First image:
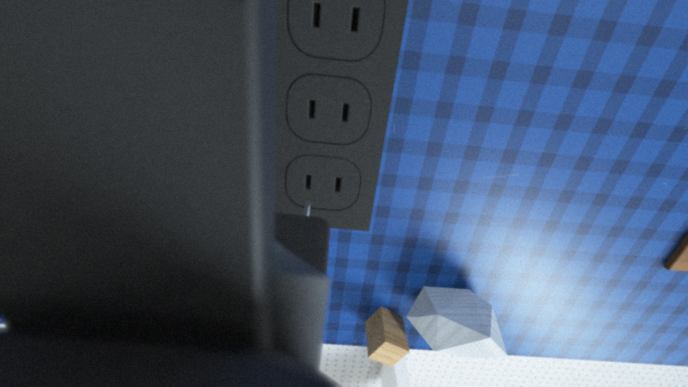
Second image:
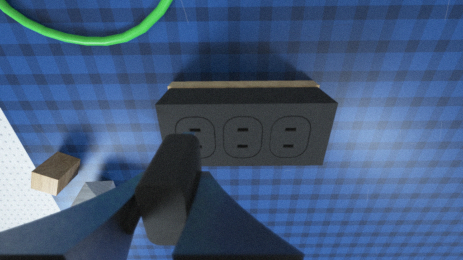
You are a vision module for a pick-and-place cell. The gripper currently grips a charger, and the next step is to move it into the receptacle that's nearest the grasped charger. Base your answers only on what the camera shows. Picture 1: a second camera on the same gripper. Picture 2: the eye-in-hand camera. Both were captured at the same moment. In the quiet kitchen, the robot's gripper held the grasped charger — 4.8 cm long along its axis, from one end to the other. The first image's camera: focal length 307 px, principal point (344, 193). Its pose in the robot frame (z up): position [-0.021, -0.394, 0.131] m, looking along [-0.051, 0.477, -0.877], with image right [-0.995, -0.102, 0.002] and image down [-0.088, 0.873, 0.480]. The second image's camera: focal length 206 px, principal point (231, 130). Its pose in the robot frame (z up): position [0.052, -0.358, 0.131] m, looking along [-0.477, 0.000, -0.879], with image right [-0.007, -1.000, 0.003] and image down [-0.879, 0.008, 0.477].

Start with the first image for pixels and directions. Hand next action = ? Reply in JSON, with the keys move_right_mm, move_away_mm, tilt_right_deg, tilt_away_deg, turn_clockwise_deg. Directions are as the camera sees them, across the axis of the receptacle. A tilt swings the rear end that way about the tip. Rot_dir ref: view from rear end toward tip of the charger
{"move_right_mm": 10.7, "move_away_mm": 0.0, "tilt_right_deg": 1, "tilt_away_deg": 0, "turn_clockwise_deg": -1}
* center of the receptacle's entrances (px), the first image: (322, 183)
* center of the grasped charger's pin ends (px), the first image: (289, 206)
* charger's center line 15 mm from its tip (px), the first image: (282, 230)
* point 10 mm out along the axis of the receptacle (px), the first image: (321, 195)
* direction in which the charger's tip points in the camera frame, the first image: [0.01, -0.48, 0.87]
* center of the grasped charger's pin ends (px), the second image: (190, 143)
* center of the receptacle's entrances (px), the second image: (195, 138)
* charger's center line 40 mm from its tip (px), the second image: (171, 200)
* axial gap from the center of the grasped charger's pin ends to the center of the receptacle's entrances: 22 mm
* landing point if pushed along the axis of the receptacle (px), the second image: (196, 124)
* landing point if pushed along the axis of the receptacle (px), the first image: (297, 178)
